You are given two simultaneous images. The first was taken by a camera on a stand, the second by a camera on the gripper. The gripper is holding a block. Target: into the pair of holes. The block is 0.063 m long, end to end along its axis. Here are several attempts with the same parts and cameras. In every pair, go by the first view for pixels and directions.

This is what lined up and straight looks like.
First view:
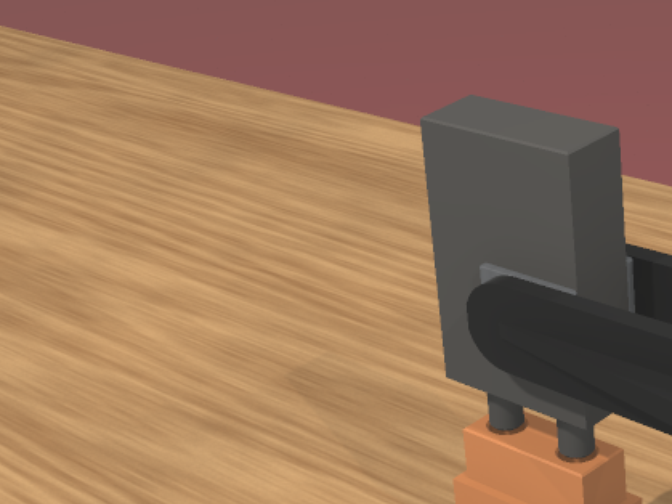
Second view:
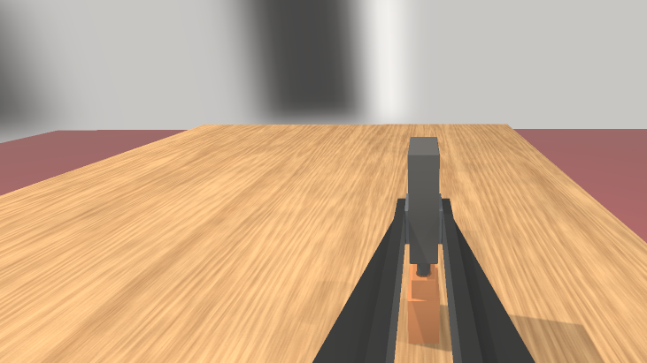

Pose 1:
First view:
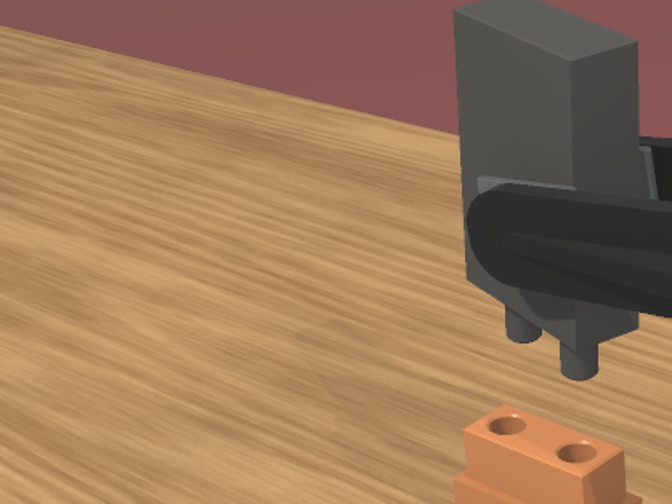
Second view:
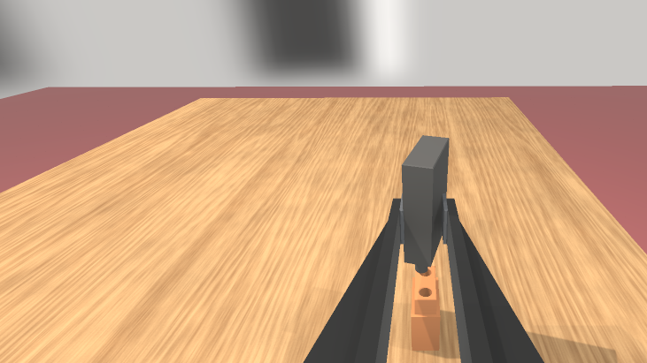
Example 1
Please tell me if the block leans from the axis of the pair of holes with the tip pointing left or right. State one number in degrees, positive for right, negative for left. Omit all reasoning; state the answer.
-2

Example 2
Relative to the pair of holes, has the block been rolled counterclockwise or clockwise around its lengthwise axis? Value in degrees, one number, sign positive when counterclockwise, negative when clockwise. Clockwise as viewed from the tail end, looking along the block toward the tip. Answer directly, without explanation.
-14

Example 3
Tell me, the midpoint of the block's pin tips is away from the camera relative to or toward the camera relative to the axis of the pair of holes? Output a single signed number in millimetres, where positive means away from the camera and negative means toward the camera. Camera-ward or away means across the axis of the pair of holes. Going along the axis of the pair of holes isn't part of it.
-2.7

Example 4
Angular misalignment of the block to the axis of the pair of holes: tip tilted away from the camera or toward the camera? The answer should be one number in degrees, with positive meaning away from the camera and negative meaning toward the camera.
1

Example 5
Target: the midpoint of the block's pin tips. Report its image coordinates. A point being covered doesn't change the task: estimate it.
(551, 354)
